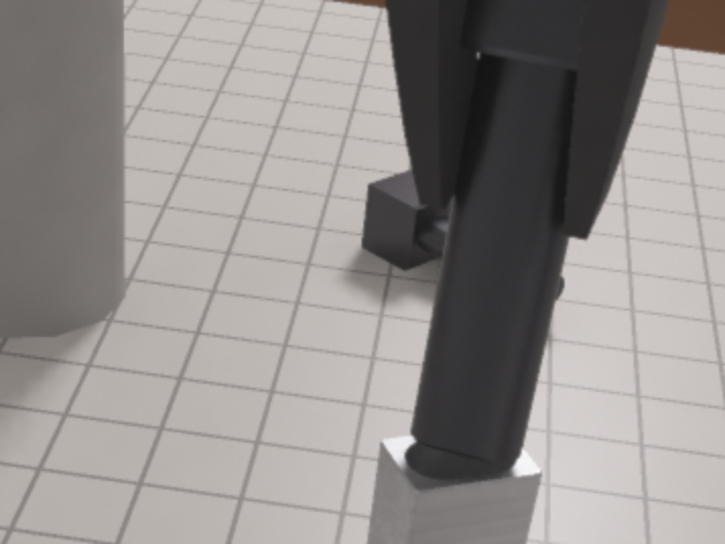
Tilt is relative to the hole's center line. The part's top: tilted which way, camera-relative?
Away from the camera.

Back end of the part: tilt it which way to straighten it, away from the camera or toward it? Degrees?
Toward the camera, 16°
